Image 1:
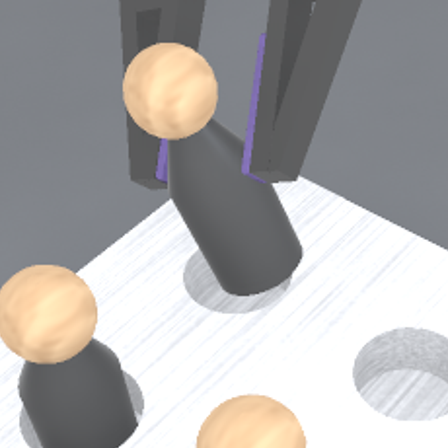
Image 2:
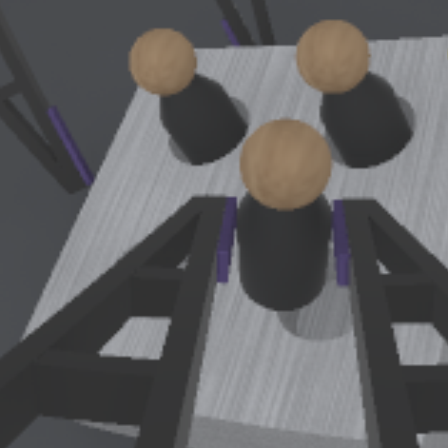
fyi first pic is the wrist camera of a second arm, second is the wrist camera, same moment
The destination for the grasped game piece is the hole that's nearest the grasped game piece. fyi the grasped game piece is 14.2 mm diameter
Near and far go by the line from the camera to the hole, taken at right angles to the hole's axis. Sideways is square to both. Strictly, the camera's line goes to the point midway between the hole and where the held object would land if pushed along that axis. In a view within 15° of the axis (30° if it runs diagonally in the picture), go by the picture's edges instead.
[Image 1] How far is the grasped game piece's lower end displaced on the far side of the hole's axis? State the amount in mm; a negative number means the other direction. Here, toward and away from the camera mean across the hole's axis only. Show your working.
Image 1: leading end at (262, 267), hole at (237, 273)
Image 2: leading end at (282, 275), hole at (326, 293)
Let g be the gap along the axis, d the offset away from image 1's camera, and s the offset to the right in image 1
s ≈ 3.9 mm
In image 1 it looks 0.4 mm out along the axis: 0.7 g + 0.72 d - 0.01 s = 0.4
In image 2 it looks 6.6 mm out along the axis: 0.55 g - 0.83 d = 6.6
Solving: g = 5.2 mm, d = -4.5 mm
=> -4.5
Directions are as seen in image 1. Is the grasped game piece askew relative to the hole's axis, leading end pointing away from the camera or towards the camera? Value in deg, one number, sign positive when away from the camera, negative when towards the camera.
-12
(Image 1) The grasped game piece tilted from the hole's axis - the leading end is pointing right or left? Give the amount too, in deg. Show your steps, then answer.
Leading end at (262, 267)
30 mm back along its center line: (176, 102)
If it were straight, that would be at (246, 109)
The difference has a component of 69.5 px left
At about 7.46 px/mm, that's 69.5 / 7.46 = 9.3 mm
Its top leans asin(9.3 / 30) = 18° that way, so its leading end points right
=> right, 18°
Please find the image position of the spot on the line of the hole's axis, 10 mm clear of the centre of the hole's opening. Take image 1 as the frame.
(232, 228)
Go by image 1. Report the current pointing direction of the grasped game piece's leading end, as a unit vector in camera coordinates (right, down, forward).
[0.34, 0.71, 0.62]
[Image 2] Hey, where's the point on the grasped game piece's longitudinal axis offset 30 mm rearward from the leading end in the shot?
(285, 171)
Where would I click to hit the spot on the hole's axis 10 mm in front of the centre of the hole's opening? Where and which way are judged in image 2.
(305, 265)
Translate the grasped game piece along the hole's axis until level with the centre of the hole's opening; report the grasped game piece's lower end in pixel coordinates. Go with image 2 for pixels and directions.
(293, 289)
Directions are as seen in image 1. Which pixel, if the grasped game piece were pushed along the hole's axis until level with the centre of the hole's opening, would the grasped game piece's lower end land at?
(264, 290)
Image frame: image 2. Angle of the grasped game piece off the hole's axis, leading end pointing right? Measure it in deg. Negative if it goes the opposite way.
-18
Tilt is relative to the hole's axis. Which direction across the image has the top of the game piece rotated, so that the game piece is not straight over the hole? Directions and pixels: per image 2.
Right
